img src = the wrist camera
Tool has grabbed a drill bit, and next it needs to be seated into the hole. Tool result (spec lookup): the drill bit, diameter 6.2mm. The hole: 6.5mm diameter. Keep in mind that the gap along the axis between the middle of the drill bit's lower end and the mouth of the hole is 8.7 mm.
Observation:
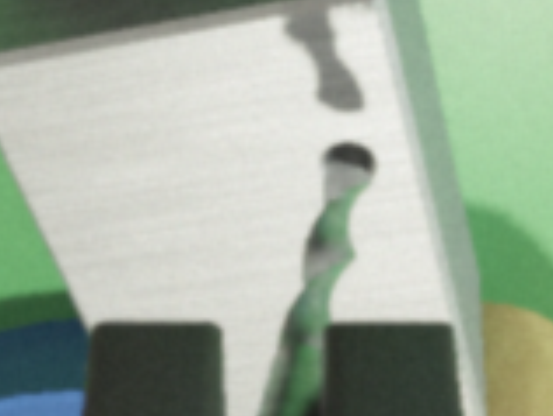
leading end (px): (349, 174)
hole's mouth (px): (348, 164)
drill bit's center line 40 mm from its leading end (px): (295, 393)
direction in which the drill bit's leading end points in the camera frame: [0.18, -0.57, 0.80]
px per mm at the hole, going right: 7.8
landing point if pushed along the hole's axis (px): (351, 131)

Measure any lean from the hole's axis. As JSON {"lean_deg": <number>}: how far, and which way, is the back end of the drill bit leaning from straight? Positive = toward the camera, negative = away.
{"lean_deg": 6}

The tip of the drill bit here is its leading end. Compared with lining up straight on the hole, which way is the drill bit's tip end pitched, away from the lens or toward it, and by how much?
Away from the lens, 6°

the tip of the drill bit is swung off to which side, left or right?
right

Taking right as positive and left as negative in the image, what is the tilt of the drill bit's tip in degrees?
6°

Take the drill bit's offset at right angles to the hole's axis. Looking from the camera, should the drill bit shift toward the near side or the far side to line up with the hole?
Far side

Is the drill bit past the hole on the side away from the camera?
No

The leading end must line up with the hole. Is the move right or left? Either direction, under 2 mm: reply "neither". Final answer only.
neither
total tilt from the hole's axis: 8 degrees
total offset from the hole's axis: 0.0053 m
